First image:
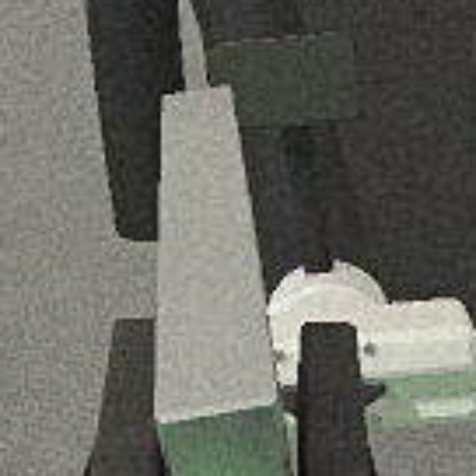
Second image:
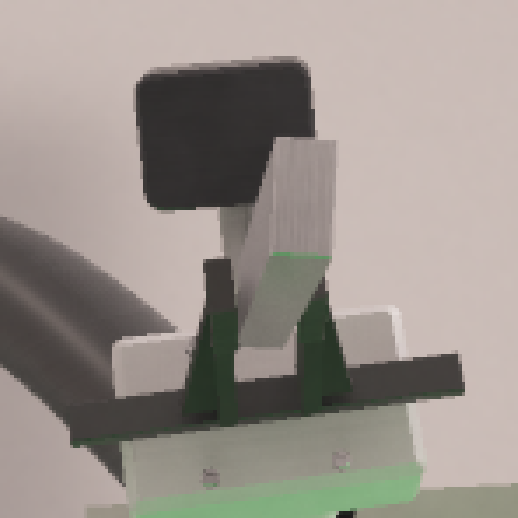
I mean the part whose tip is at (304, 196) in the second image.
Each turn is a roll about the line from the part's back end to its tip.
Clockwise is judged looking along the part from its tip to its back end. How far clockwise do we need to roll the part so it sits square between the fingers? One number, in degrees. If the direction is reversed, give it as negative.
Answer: -11
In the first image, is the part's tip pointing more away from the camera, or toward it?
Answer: Away
